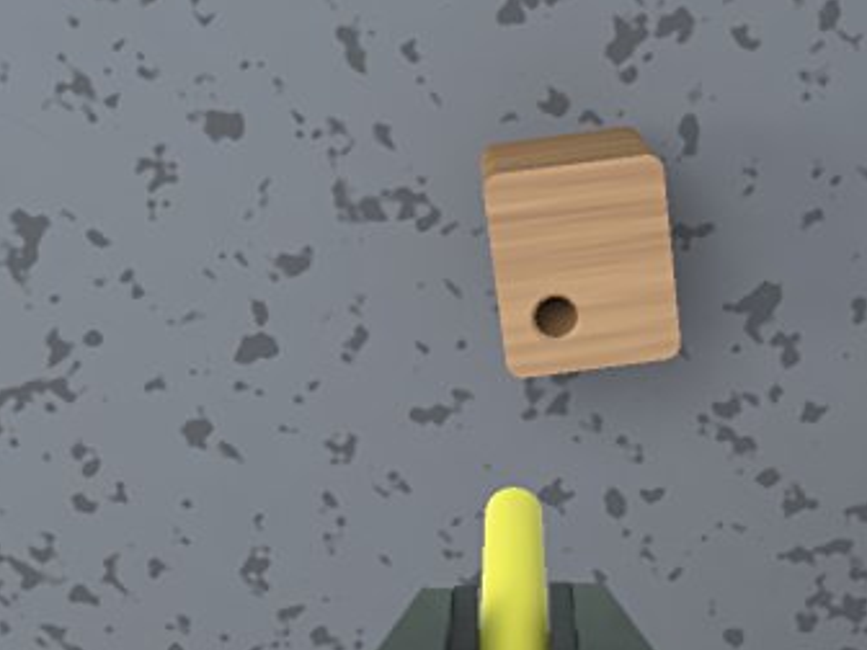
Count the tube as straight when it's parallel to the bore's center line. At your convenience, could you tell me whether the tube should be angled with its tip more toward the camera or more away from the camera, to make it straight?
Toward
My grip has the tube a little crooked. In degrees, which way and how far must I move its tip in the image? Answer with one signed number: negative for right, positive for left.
2°
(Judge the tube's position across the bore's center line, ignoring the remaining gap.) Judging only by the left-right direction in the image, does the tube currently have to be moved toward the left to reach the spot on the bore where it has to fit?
No
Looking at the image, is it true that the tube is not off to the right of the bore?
Yes
